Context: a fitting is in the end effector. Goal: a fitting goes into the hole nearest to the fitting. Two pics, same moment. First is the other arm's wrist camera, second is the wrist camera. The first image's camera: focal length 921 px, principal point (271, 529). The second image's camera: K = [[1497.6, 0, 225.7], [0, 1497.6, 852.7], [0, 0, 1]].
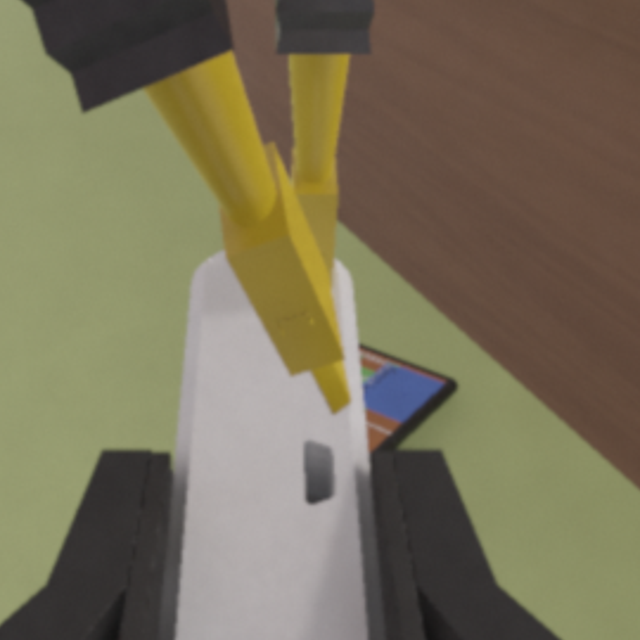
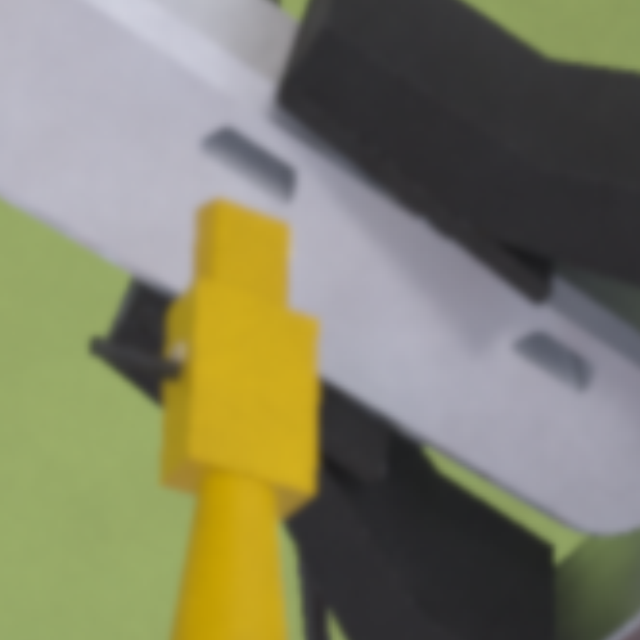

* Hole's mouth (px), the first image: (319, 471)
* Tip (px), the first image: (337, 380)
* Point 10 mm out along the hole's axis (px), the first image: (323, 397)
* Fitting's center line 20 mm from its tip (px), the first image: (263, 226)
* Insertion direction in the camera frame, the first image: [0.00, 0.65, 0.76]
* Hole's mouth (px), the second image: (252, 163)
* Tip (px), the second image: (248, 217)
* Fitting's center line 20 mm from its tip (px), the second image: (238, 454)
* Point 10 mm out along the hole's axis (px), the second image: (252, 230)
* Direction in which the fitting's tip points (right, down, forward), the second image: [0.04, -0.97, 0.24]
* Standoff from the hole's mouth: 11.1 mm
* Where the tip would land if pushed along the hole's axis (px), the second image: (249, 142)
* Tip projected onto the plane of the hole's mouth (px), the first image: (331, 463)
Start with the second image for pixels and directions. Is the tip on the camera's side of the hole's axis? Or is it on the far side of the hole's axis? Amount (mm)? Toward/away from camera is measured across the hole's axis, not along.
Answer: 1.7 mm to the camera's side
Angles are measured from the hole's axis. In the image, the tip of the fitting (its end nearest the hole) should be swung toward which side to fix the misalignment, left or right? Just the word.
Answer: left
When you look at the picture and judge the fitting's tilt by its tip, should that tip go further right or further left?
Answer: The tip should go further left.
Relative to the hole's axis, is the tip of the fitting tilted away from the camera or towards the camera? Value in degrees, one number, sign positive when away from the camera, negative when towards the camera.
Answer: -23
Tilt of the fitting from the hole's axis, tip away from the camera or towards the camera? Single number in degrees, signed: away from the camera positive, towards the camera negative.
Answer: -23
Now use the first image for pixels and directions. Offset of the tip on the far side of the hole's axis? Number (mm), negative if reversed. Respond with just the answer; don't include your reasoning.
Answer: 1.3
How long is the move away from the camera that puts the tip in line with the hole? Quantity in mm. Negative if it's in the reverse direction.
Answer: -1.3
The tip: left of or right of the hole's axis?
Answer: Right
